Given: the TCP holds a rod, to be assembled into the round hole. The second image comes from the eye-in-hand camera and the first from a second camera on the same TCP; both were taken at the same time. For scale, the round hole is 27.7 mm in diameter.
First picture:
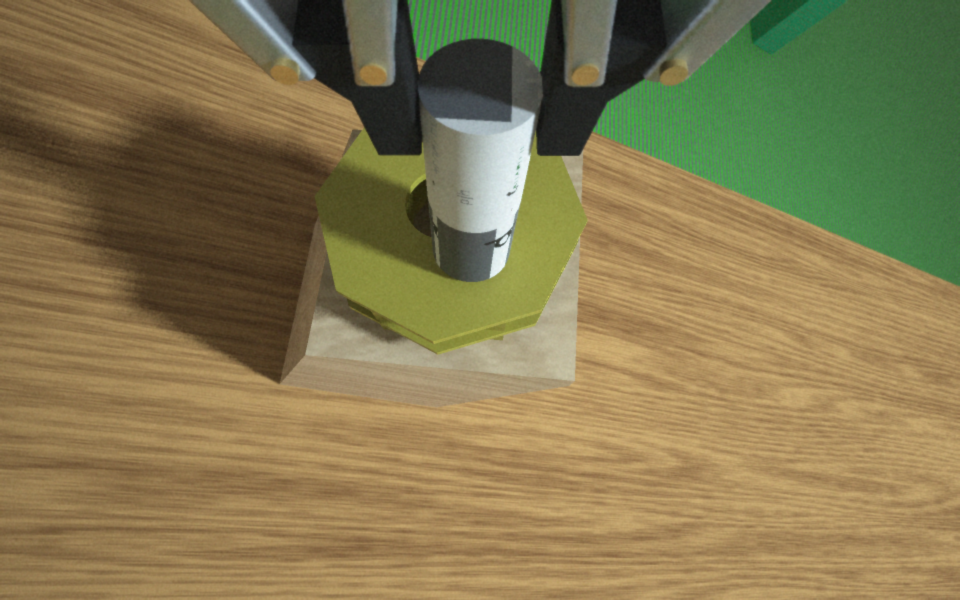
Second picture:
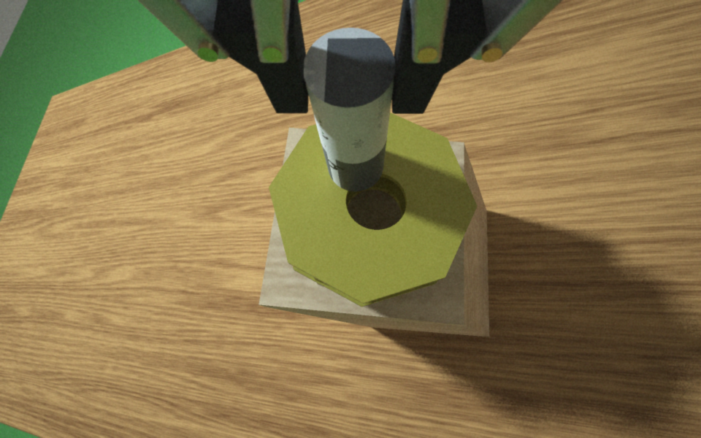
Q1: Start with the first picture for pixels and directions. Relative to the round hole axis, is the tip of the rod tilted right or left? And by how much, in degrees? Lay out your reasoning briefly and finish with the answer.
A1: Tip at (471, 247)
50 mm back along its center line: (477, 149)
If it were straight, that would be at (468, 160)
The difference has a component of 9.9 px right
At about 4.14 px/mm, that's 9.9 / 4.14 = 2.4 mm
Its rear end leans asin(2.4 / 50) = 3° that way, so its tip points left
Answer: left, 3°
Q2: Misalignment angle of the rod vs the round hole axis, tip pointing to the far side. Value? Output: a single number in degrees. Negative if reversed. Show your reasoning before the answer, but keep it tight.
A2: If it were straight, the rod would be seen about 24° from end-on
It's seen about 28° from end-on
Its rear end leans 28 - 24 = 4° to the far side, so its tip points to the near side
Answer: -4
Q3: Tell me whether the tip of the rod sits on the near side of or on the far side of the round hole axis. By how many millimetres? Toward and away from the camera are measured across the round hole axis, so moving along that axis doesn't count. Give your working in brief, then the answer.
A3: The first picture: tip at (471, 247), round hole at (444, 202)
The second picture: tip at (355, 165), round hole at (376, 200)
Let g be the gap along the axis, d the offset away from the first picture's camera, and s the offset to the right in the first picture
s ≈ 7.7 mm
In the first picture it looks -15.4 mm out along the axis: 0.49 g + 0.87 d - 0.04 s = -15.4
In the second picture it looks 14.5 mm out along the axis: 0.37 g - 0.89 d - 0.27 s = 14.5
Solving: g = 1.3 mm, d = -18.1 mm
Answer: near side, 18.1 mm
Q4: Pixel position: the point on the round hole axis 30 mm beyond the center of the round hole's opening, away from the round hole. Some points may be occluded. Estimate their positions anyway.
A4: (438, 151)
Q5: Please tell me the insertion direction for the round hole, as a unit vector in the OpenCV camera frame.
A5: [0.00, 0.31, 0.95]
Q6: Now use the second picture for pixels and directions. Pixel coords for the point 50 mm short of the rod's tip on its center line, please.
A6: (351, 106)
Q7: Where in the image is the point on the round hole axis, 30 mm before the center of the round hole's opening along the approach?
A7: (381, 171)
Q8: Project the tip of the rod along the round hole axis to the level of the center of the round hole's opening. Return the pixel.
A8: (355, 166)
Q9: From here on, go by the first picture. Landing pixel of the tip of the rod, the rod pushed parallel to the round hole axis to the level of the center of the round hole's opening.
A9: (471, 248)
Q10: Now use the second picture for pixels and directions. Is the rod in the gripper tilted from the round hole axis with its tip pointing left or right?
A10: right
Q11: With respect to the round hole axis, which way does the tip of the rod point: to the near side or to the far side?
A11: far side
